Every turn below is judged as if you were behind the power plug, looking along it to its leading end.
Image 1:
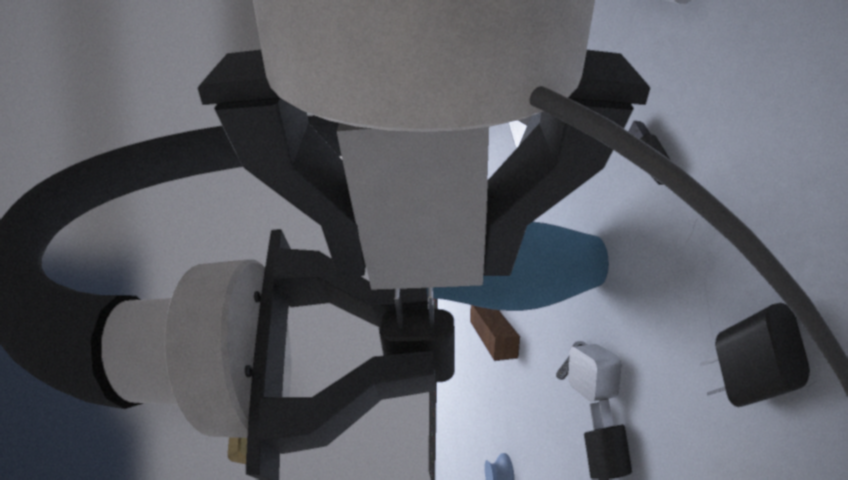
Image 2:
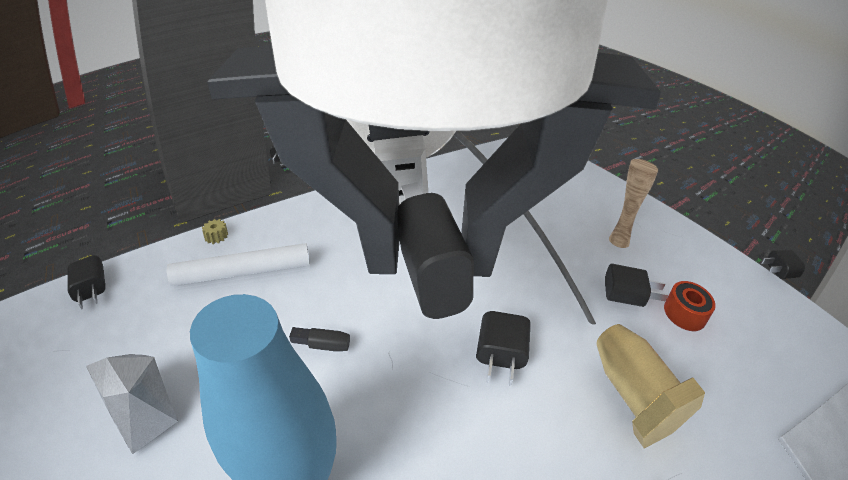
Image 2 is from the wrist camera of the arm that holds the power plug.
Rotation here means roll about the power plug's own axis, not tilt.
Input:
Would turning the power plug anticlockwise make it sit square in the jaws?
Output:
no
